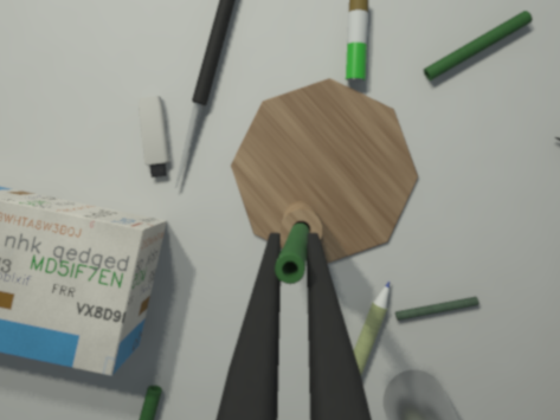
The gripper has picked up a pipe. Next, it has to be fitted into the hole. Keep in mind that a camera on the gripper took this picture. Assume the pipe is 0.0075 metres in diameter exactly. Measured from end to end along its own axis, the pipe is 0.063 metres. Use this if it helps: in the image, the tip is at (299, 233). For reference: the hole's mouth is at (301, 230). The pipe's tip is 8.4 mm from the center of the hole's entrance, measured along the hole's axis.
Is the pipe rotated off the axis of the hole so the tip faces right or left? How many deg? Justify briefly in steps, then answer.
Tip at (299, 233)
50 mm back along its center line: (292, 258)
If it were straight, that would be at (302, 257)
The difference has a component of 9.3 px left
At about 3.61 px/mm, that's 9.3 / 3.61 = 2.6 mm
Its back end leans asin(2.6 / 50) = 3° that way, so its tip points right
So: 3° right

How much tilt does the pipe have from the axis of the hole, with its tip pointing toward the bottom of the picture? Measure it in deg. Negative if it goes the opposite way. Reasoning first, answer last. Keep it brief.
Tip at (299, 233)
50 mm back along its center line: (292, 258)
If it were straight, that would be at (302, 257)
The difference has a component of 1.3 px toward the bottom of the picture
At about 3.66 px/mm, that's 1.3 / 3.66 = 0.4 mm
Its back end leans asin(0.4 / 50) = 0° that way
So: 0
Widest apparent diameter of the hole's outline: 19 px
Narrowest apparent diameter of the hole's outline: 19 px
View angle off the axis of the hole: 7°
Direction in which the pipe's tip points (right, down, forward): [0.05, 0.06, 1.00]
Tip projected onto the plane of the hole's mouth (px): (299, 230)
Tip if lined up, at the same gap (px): (301, 232)
